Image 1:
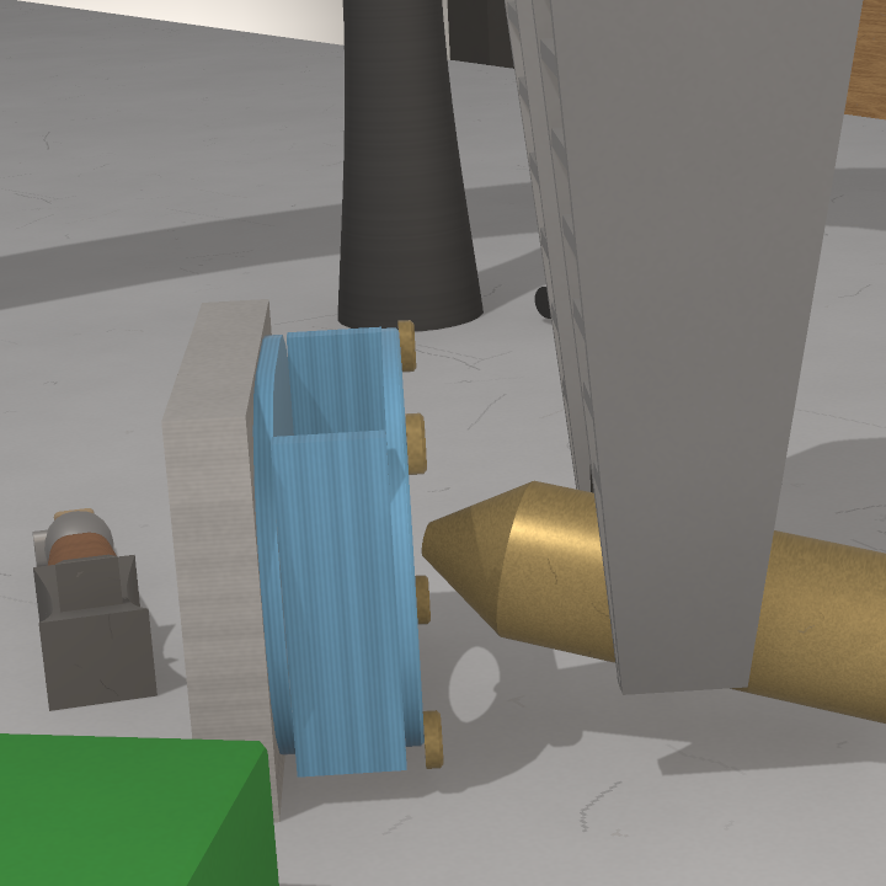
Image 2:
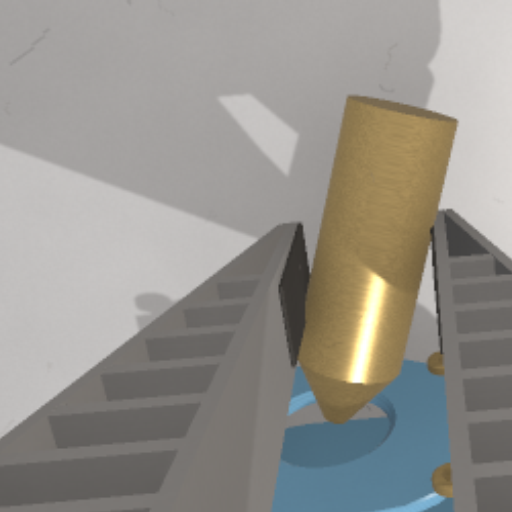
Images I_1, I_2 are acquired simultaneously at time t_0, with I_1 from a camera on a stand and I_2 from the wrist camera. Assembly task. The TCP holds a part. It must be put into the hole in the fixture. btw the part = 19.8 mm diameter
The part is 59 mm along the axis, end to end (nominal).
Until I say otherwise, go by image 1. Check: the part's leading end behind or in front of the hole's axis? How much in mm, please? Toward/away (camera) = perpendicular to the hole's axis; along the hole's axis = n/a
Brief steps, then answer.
Image 1: tip at (426, 539), hole at (411, 544)
Image 2: tip at (335, 418), hole at (329, 423)
Let g be the gap along the axis, d the offset away from image 1's camera, and s the offset downward in image 1
s ≈ -0.5 mm
In image 1 it looks 1.9 mm out along the axis: 1.0 g = 1.9
In image 2 it looks 1.3 mm across the axis (right is positive): -0.87 d + 0.5 s = 1.3
Solving: g = 1.9 mm, d = -1.8 mm
So: In front, 1.8 mm
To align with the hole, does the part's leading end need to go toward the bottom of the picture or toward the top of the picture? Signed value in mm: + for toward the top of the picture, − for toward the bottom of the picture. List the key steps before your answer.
Tip at (426, 539), hole at (411, 544)
Gap along the axis ≈ 1.9 mm
Pushed straight in, it lands at (411, 540)
Its miss has a component of 4.1 px toward the top of the picture
Scale that way ≈ 7.99 px/mm
Offset = 4.1 / 7.99 = 0.5 mm
So: -0.5
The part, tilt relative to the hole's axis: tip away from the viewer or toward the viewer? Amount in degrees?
Away, 14°
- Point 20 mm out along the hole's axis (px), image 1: (570, 534)
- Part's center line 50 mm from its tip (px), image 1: (826, 625)
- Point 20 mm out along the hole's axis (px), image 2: (314, 331)
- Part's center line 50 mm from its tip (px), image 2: (391, 159)
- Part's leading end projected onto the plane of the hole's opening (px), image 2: (336, 426)
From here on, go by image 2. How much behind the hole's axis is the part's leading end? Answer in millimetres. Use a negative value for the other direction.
-1.3
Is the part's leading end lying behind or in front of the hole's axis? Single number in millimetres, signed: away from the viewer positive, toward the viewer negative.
-1.3
